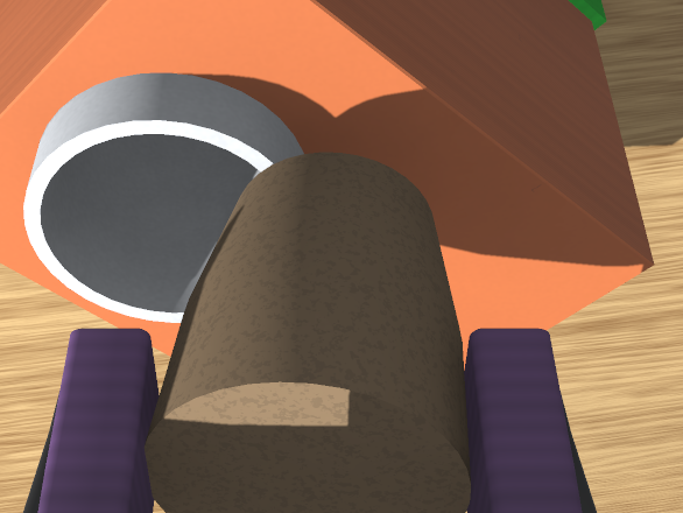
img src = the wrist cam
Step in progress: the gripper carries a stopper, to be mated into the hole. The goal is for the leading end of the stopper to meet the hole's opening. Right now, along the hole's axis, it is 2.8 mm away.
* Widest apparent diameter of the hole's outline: 252 px
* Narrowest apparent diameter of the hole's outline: 176 px
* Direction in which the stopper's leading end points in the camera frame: [0.10, -0.70, 0.71]
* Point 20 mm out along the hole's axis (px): x=149, y=348
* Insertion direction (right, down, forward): [0.02, -0.71, 0.71]
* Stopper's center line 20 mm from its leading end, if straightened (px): x=333, y=350
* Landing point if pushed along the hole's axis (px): x=334, y=212

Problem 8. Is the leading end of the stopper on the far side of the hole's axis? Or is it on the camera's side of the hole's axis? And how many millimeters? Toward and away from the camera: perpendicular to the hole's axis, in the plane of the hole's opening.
6 mm to the camera's side

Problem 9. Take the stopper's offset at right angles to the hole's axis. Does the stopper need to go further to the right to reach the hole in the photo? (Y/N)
N

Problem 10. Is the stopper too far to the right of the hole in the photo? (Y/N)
Y

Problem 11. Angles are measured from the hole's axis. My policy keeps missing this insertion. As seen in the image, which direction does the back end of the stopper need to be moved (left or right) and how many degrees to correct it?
Right, 4 degrees

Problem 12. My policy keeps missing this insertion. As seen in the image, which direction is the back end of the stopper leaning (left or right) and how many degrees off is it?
Left, 4 degrees
